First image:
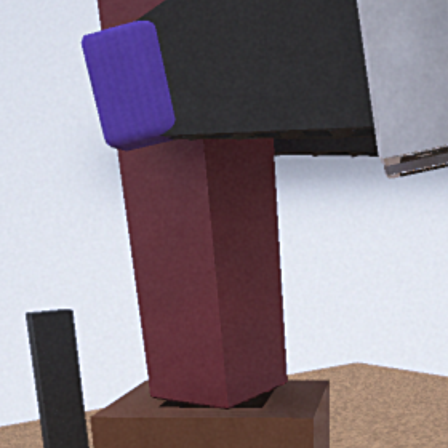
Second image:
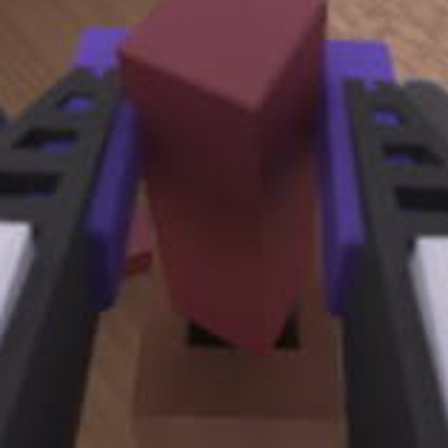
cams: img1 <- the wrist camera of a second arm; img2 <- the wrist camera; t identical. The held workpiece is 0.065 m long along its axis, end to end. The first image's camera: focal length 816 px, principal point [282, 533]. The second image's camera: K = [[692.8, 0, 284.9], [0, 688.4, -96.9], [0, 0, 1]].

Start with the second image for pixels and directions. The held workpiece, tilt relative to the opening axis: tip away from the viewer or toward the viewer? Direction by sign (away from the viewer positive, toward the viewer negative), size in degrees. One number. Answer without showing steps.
-1.1
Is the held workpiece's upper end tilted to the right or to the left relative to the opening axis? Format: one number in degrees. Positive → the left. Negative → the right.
+4.6
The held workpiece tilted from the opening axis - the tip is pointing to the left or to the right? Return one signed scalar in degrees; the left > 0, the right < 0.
-4.6
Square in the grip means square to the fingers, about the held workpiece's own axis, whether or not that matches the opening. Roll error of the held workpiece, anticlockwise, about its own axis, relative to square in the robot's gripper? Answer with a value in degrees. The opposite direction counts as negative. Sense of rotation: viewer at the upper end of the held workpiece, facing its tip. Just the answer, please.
-27.4
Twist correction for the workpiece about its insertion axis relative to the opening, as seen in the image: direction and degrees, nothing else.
counterclockwise 27.3°
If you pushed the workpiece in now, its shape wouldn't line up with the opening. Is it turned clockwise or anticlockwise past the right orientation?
It's turned clockwise past it.
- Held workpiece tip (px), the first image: [220, 391]
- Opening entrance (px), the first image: [220, 396]
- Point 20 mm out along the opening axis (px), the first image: [213, 279]
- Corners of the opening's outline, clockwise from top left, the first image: [157, 407], [183, 386], [277, 386], [262, 407]
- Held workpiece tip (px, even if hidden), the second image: [244, 286]
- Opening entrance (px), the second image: [244, 288]
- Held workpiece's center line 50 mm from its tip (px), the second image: [231, 101]
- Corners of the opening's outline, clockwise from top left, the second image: [196, 233], [297, 237], [299, 349], [185, 346]
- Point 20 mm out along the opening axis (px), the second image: [250, 231]
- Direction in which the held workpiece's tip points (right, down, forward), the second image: [0.00, 0.80, 0.60]
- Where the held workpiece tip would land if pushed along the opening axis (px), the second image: [244, 288]
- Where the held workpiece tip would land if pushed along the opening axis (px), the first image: [220, 396]
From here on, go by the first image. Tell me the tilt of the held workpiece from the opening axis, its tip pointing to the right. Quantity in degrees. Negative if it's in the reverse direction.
+2.3
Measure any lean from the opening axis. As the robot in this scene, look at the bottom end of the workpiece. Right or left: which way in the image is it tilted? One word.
right
